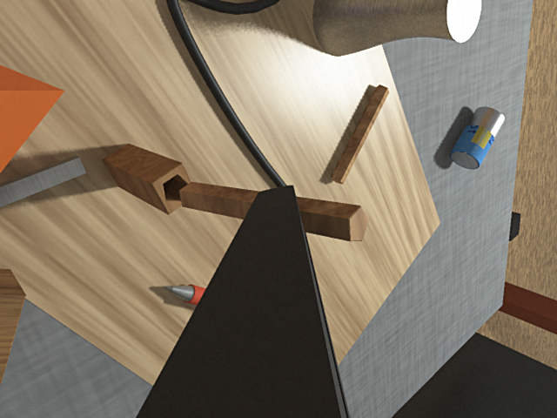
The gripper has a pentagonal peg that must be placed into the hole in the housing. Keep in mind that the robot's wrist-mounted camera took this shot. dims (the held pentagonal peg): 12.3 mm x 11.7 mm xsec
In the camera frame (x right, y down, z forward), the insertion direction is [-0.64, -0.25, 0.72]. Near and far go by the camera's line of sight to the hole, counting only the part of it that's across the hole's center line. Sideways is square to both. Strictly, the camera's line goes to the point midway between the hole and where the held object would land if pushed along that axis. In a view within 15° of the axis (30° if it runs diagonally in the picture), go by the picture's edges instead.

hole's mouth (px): (175, 189)
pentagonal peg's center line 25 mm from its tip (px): (225, 202)
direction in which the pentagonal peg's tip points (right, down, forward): [-0.74, -0.13, 0.66]
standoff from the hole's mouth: 13 mm
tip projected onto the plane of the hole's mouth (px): (175, 189)
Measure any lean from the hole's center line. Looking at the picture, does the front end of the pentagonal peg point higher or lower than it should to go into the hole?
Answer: lower
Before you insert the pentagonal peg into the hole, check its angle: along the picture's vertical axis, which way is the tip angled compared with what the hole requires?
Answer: Down
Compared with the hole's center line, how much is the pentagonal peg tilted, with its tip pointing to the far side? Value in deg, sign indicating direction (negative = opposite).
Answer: -3
